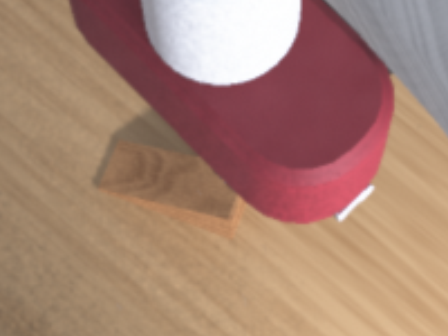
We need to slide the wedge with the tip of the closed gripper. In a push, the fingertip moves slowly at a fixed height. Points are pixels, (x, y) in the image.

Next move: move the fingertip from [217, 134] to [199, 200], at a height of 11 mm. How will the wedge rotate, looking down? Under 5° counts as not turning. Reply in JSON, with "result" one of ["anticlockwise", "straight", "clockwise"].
{"result": "clockwise"}
